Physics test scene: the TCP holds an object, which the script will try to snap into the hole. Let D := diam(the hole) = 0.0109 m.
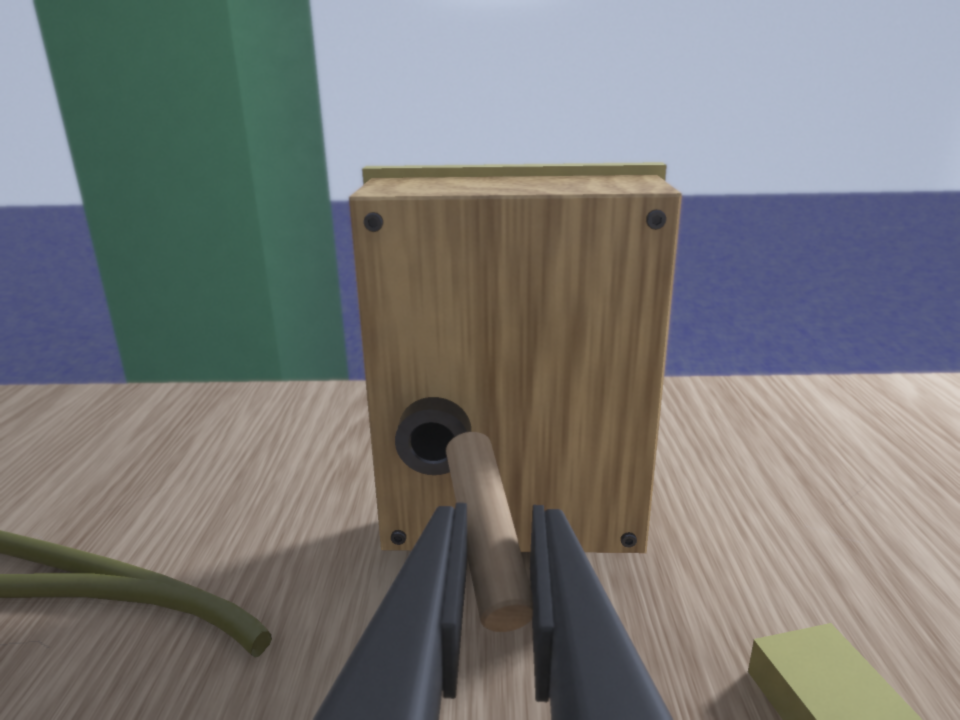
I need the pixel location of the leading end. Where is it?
(468, 446)
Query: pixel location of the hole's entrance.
(432, 443)
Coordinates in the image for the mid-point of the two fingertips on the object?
(498, 535)
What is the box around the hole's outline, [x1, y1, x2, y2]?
[410, 423, 454, 461]
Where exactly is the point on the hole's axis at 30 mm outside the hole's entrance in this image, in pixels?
(417, 516)
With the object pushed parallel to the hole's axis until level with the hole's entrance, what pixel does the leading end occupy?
(470, 428)
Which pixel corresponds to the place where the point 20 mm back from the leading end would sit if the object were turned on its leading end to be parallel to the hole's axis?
(462, 495)
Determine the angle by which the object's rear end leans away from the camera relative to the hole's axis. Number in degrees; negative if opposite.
14
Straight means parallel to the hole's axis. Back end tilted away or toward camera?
away
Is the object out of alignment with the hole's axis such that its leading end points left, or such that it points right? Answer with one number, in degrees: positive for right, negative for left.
-15
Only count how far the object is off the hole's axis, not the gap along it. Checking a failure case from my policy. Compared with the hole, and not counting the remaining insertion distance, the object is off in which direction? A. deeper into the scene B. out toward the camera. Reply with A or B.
B
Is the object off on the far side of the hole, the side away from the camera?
No
